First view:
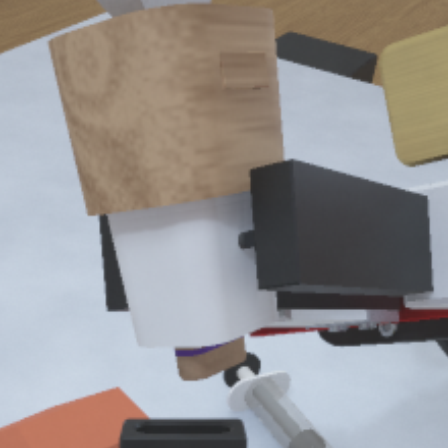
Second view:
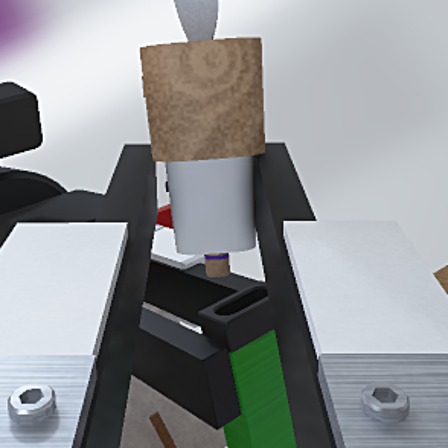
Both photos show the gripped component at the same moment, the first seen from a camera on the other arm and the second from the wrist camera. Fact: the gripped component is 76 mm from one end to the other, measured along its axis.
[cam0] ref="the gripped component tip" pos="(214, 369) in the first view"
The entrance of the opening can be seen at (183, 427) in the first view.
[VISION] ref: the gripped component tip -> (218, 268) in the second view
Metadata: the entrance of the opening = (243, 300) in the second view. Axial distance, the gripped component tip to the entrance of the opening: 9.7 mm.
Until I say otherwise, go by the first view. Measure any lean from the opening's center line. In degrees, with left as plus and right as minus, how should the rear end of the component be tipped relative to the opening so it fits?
-9°
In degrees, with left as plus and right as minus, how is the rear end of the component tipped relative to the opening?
+9°
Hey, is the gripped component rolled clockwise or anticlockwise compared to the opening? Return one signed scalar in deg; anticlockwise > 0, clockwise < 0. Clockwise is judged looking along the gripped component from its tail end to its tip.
53
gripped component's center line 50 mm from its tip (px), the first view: (162, 27)
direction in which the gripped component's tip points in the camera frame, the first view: [0.16, 0.95, 0.28]
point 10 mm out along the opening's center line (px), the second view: (235, 259)
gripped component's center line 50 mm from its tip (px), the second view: (200, 45)
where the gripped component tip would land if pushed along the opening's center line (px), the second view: (226, 308)
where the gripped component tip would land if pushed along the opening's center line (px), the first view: (213, 427)
